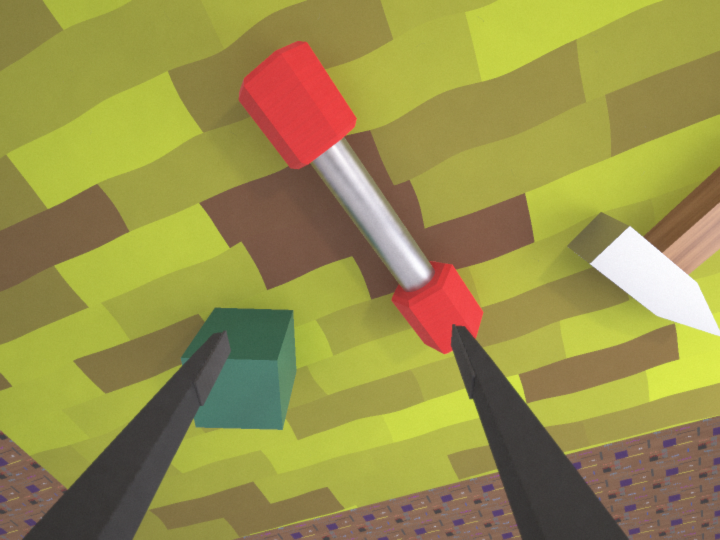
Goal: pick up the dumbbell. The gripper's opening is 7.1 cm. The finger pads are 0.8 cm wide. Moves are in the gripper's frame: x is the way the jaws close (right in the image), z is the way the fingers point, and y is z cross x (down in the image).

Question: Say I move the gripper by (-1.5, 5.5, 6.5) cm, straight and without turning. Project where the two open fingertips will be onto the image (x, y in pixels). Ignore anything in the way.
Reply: (258, 353) and (390, 349)

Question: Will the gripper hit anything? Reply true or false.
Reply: false

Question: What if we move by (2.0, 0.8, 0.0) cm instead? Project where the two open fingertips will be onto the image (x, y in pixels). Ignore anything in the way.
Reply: (295, 357) and (513, 351)
